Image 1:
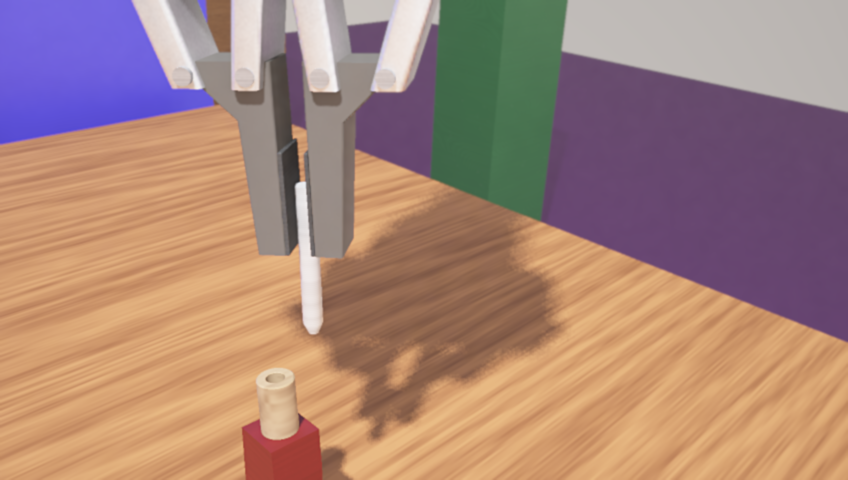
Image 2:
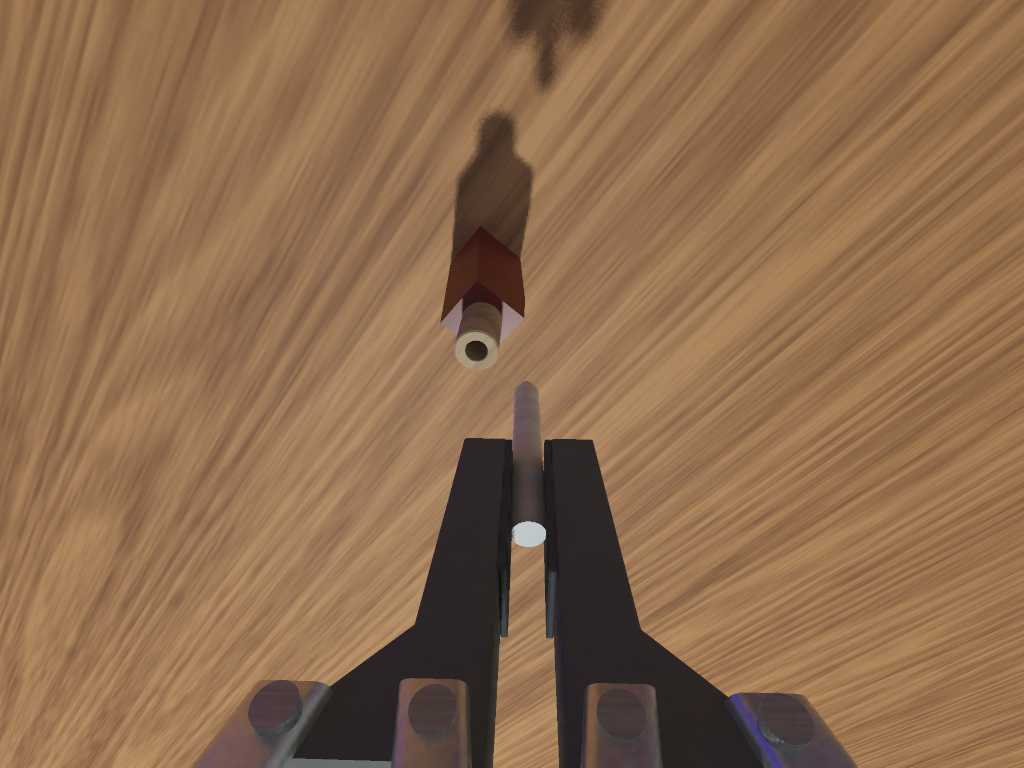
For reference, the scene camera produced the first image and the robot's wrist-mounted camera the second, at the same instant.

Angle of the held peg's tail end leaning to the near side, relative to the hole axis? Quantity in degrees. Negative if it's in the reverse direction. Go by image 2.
+1

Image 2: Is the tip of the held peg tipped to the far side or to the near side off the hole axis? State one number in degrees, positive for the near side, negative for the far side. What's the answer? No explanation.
-1

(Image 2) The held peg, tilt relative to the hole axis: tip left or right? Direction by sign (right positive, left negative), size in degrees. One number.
-1
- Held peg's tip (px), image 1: (313, 331)
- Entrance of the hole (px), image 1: (275, 377)
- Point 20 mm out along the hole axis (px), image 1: (269, 315)
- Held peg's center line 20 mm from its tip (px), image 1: (310, 266)
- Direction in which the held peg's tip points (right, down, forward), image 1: [-0.01, 0.93, 0.37]
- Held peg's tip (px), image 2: (526, 386)
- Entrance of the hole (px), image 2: (476, 351)
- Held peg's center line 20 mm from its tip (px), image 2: (527, 441)
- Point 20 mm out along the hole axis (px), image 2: (467, 395)
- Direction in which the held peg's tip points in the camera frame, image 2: [0.02, -0.52, 0.86]
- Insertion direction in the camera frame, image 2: [0.03, -0.52, 0.85]
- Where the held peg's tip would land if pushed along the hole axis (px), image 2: (527, 352)
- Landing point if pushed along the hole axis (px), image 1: (317, 380)
